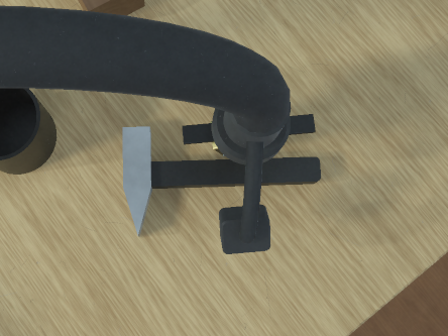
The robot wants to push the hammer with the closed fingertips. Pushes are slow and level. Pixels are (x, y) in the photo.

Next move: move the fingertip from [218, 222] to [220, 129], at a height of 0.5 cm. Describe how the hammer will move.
It slides, and turns counterclockwise by about 45° (seen from above).
